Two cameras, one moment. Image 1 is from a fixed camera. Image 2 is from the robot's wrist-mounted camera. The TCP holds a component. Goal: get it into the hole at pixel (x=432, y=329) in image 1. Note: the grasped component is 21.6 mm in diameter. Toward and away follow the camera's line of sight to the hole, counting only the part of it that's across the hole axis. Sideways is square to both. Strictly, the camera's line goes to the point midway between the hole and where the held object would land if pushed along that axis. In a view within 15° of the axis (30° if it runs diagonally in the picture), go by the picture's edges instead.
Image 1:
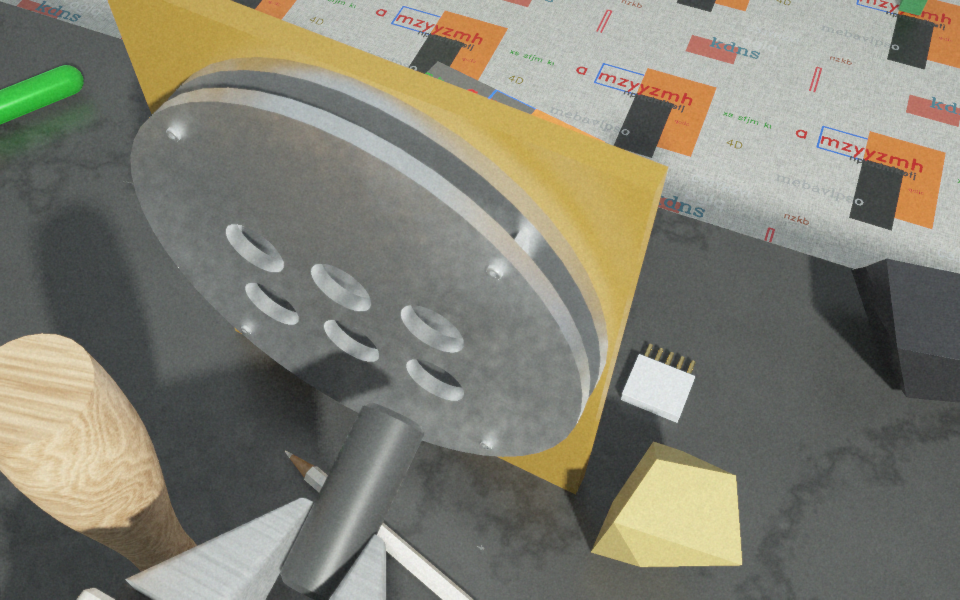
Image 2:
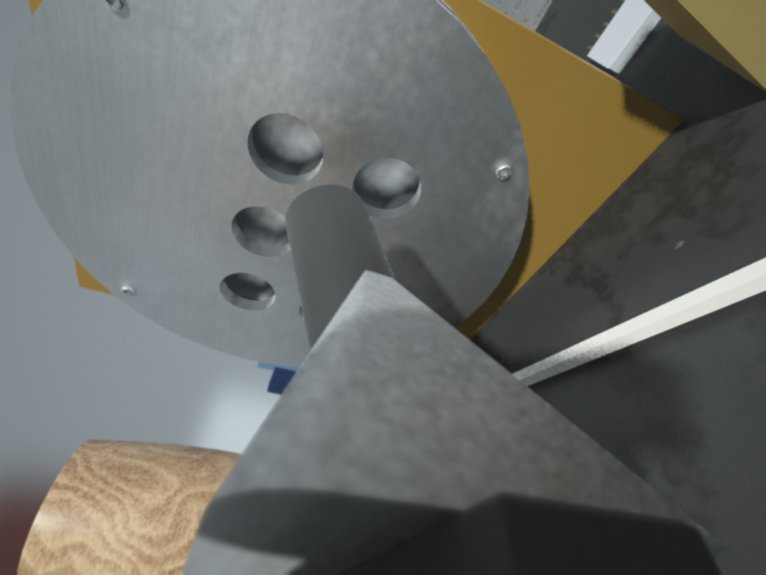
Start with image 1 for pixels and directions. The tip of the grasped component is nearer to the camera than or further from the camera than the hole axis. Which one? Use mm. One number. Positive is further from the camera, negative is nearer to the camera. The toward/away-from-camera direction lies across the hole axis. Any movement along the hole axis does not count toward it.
15
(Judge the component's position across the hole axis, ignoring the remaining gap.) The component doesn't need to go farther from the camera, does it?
No, it doesn't.
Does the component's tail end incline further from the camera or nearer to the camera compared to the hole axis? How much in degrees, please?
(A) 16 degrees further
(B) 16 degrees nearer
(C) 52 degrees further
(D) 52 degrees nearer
A
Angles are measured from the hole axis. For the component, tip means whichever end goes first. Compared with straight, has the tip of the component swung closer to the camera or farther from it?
closer
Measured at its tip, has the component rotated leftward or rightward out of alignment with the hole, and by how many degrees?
Leftward, 7°
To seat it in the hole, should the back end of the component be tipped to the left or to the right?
left
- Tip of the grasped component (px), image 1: (396,414)
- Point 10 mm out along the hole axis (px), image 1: (416,353)
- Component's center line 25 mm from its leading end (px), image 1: (360,488)
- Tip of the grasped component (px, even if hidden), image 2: (325,214)
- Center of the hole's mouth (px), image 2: (285,151)
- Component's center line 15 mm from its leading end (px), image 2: (337,252)
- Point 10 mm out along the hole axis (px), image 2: (279,167)
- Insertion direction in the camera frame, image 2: [0.00, -0.71, 0.71]
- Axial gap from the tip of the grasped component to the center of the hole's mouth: 25 mm
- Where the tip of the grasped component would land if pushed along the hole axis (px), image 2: (333,169)
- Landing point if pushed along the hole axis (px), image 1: (434,353)
